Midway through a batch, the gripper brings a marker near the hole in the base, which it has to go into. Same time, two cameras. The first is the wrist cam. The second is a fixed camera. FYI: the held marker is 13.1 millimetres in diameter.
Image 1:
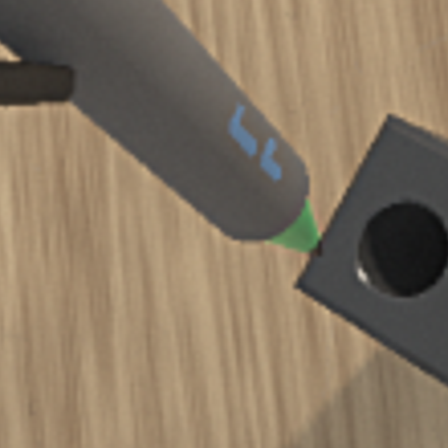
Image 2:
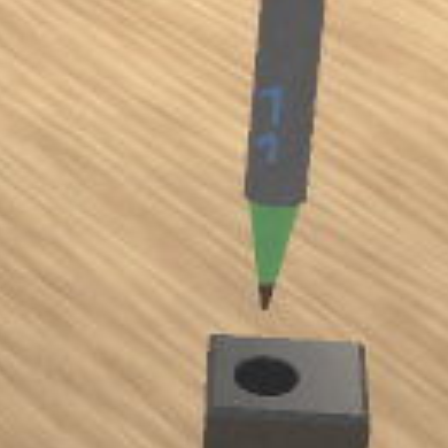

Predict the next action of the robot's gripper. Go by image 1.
Swing the marker's back end 13 degrees down in the image and 6 degrees farther from the camera, pivoting on its leading end. Shift the marker 3 mm up in the image and 3 mm closer to the camera. Then guide it straight in.
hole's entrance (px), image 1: [401, 249]
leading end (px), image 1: [318, 251]
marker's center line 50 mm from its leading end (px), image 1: [178, 113]
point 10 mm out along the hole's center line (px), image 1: [373, 242]
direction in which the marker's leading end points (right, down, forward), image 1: [0.45, 0.32, 0.83]
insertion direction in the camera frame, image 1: [0.59, 0.12, 0.80]
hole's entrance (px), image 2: [265, 375]
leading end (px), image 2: [264, 309]
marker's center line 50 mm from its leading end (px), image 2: [285, 83]
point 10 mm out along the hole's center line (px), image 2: [268, 339]
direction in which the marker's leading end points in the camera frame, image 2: [-0.03, 0.94, 0.33]
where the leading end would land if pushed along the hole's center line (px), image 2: [258, 384]
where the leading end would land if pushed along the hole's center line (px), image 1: [381, 264]
